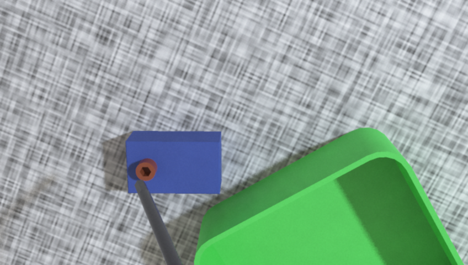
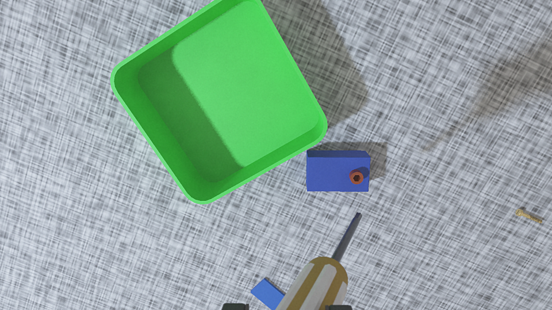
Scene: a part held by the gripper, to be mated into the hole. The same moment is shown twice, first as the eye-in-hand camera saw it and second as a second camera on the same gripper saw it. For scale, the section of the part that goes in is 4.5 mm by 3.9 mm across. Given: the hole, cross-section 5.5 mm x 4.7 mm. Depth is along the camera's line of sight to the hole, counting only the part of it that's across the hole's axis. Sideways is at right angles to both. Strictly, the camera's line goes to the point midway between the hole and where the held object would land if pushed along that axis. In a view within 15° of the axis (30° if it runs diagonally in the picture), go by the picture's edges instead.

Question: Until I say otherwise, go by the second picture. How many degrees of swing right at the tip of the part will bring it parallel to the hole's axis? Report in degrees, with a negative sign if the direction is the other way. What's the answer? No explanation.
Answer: -16
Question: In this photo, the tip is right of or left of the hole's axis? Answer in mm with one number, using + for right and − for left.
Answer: -9.6
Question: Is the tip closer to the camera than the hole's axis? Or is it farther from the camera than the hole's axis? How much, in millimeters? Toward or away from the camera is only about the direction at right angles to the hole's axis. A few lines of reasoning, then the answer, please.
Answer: The second picture: tip at [358, 215], hole at [356, 178]
The first picture: tip at [139, 184], hole at [145, 171]
Let g be the gap along the axis, d the offset away from the second picture's camera, and s the offset to the right in the second picture
s ≈ -9.6 mm
In the second picture it looks 20.6 mm out along the axis: 0.36 g + 0.93 d + 0.04 s = 20.6
In the first picture it looks 5.4 mm out along the axis: 0.37 g - 0.52 d + 0.76 s = 5.4
Solving: g = 42.8 mm, d = 6.0 mm
So: 6.0 mm farther
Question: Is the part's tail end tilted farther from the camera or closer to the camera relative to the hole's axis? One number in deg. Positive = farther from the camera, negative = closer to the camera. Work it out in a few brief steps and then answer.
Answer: Tip at [358, 215]
50 mm back along its center line: [341, 249]
If it were straight, that would be at [377, 258]
The difference has a component of 19.6 px closer to the camera
At about 1.84 px/mm, that's 19.6 / 1.84 = 10.7 mm
Its tail end leans asin(10.7 / 50) = 12° that way, so its tip points farther from the camera
So: -12
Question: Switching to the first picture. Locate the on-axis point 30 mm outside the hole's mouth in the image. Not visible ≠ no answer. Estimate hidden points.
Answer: [132, 195]
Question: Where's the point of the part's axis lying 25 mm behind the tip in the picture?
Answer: [151, 211]
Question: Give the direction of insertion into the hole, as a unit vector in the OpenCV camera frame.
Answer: [0.03, -0.27, 0.96]
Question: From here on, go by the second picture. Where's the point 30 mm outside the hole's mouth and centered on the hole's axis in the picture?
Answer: [365, 193]
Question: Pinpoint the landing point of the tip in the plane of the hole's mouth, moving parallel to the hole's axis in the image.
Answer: [348, 190]
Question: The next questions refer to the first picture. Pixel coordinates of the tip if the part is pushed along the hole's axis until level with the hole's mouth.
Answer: [156, 152]
